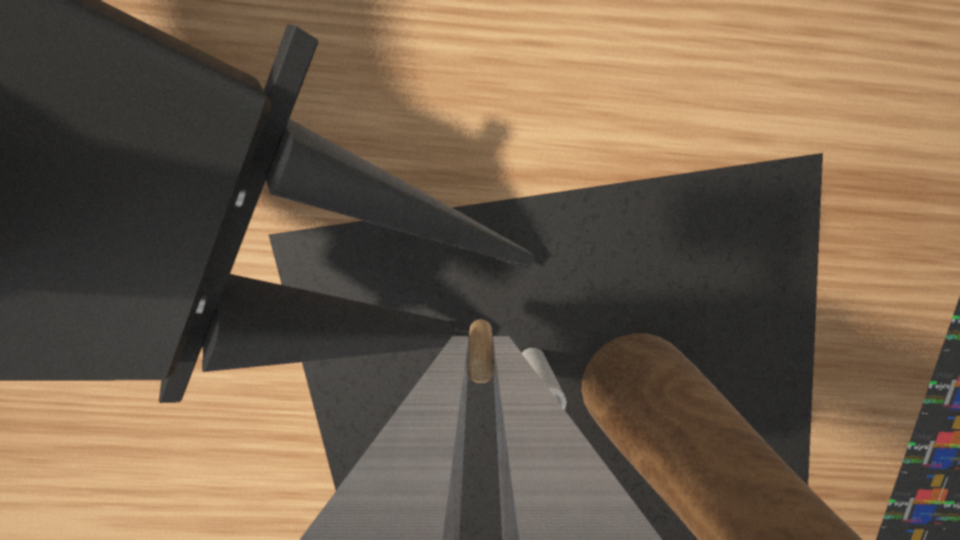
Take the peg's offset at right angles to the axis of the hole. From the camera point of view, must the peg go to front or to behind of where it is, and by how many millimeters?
To behind, 45 mm
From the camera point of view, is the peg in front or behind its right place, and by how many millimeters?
In front, 45 mm
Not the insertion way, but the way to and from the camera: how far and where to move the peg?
45 mm farther from the camera
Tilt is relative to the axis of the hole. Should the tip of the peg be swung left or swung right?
It should be swung left.
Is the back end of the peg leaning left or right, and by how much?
Left, 3°
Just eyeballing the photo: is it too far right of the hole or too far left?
It's too far left.
